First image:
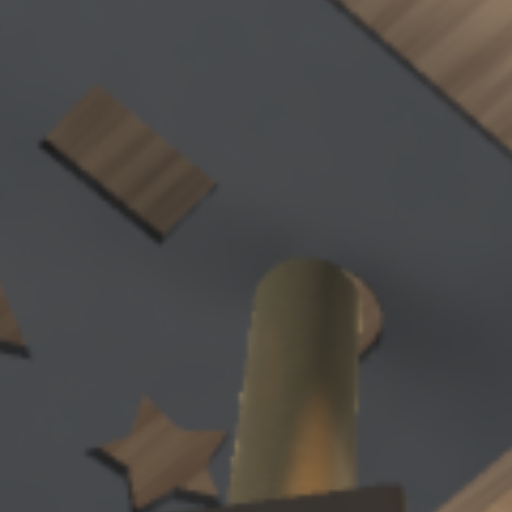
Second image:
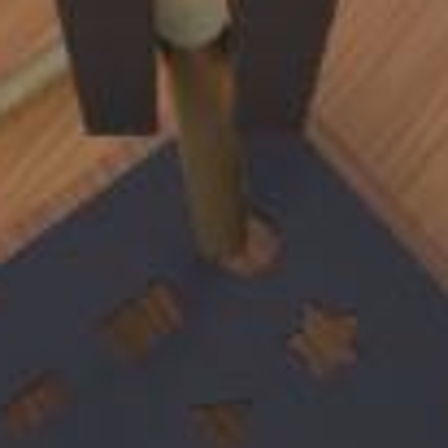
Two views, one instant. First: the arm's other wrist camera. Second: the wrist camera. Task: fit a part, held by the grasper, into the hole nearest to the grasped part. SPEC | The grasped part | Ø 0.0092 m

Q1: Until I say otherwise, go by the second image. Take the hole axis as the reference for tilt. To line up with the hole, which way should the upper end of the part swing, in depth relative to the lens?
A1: Toward the lens
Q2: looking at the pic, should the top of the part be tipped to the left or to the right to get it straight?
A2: right
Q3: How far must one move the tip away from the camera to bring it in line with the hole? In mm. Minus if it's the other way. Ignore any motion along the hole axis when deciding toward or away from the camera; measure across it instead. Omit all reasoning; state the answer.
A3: 0.5
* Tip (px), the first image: (306, 305)
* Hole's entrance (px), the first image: (317, 321)
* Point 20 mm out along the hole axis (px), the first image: (299, 445)
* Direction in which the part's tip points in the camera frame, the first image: [0.09, -0.39, 0.92]
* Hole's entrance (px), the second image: (244, 242)
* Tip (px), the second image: (223, 235)
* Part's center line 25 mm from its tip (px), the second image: (213, 170)
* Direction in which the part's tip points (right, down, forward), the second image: [0.11, 0.52, 0.85]
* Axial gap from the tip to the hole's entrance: 3.6 mm
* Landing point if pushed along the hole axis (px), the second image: (222, 242)
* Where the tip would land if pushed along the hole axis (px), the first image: (310, 285)
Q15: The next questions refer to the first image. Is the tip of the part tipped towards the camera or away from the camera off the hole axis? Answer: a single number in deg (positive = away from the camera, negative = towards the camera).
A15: 6
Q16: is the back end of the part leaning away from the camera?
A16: no
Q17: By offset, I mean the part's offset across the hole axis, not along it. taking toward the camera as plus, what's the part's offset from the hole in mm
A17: +3.5 mm
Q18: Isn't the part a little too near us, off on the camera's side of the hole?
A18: Yes
